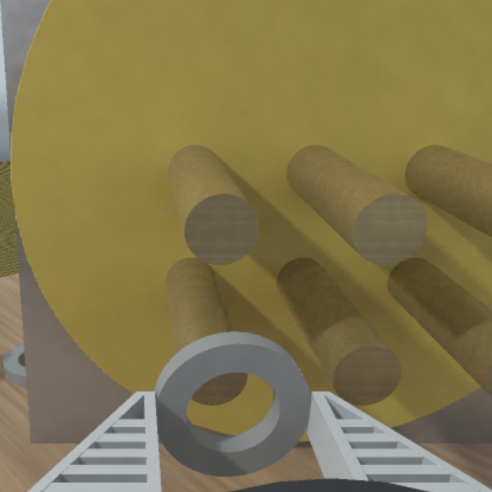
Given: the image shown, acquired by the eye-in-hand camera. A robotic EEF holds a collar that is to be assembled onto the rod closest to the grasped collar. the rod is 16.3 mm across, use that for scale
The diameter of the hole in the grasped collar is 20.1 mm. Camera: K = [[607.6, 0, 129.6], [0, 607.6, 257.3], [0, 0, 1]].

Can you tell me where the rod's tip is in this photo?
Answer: (213, 376)
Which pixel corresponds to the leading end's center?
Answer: (228, 398)
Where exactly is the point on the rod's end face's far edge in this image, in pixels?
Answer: (220, 404)
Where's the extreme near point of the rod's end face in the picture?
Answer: (206, 347)
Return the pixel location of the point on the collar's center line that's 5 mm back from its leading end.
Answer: (232, 411)
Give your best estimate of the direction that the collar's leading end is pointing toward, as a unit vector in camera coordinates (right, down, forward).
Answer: [-0.04, -0.35, 0.93]
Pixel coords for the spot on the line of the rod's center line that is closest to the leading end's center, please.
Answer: (220, 403)
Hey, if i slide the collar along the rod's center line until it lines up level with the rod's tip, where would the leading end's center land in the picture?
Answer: (221, 371)
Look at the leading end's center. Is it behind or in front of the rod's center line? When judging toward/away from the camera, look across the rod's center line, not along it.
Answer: in front
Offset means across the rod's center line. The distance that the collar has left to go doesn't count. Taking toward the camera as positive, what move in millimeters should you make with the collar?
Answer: -0.8 mm
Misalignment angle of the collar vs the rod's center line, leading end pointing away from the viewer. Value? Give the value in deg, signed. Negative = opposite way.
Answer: -1
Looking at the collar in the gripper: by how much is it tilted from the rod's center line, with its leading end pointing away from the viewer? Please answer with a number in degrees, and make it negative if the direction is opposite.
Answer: -1
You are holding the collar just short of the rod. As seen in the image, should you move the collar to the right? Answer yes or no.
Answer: No
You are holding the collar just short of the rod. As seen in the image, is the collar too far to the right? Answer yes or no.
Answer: Yes
